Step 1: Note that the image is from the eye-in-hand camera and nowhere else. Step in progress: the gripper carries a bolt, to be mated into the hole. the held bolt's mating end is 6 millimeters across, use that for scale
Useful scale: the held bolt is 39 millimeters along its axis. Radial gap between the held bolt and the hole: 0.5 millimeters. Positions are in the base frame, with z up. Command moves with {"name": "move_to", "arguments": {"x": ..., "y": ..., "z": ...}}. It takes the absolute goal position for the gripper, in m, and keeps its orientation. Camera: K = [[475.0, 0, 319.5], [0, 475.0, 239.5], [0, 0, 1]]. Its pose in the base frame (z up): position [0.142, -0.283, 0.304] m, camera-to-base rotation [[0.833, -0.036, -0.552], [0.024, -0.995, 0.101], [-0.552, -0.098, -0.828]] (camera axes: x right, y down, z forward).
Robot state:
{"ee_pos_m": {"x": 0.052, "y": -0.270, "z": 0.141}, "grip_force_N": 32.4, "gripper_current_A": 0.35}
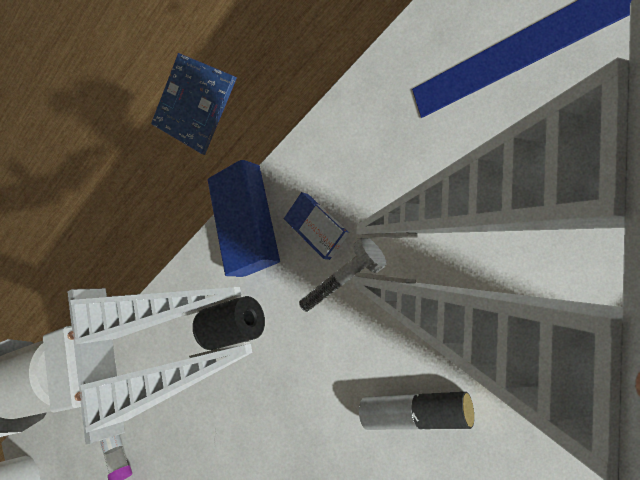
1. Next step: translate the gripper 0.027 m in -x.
{"name": "move_to", "arguments": {"x": 0.025, "y": -0.270, "z": 0.141}}
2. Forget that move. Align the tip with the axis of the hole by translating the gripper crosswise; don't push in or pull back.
{"name": "move_to", "arguments": {"x": 0.052, "y": -0.269, "z": 0.142}}
